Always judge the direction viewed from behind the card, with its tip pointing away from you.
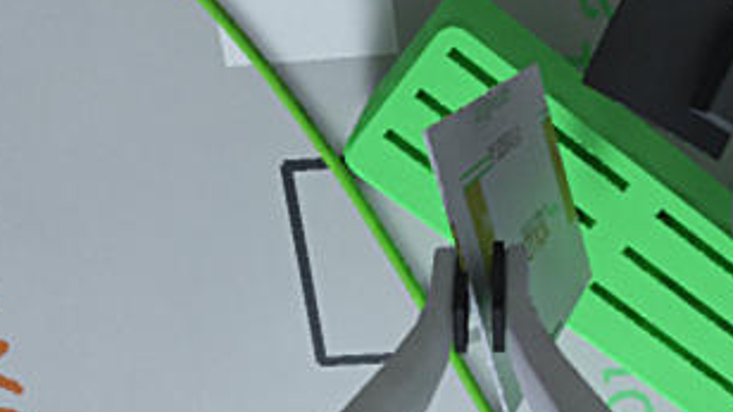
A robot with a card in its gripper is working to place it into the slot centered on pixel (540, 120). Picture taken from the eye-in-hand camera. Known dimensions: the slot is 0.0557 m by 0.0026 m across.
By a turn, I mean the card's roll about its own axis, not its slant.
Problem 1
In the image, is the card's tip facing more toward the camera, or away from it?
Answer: away

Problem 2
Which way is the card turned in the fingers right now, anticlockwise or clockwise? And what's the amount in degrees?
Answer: 14° anticlockwise
